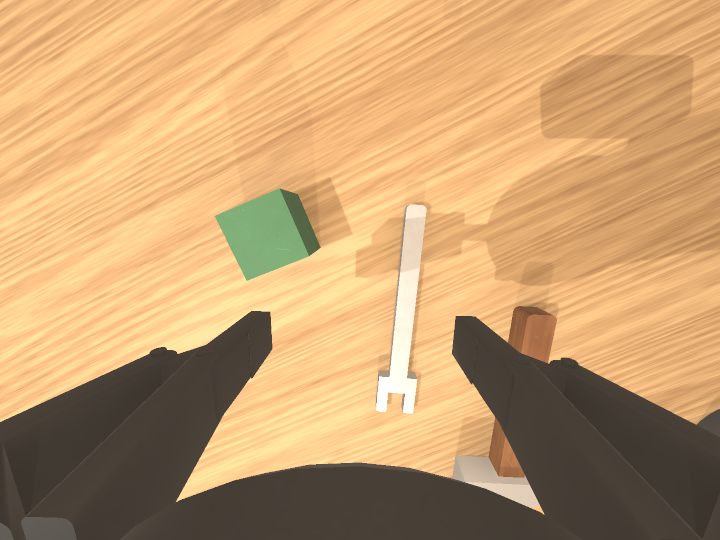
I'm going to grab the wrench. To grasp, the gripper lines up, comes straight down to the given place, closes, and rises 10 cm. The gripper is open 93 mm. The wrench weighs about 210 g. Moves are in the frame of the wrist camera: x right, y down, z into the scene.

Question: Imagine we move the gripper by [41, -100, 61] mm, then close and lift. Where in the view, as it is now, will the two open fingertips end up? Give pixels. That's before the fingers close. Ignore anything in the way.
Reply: [353, 177] and [478, 179]

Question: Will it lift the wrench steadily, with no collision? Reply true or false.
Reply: false

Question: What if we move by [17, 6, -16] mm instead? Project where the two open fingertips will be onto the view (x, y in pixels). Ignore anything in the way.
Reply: [297, 352] and [505, 357]
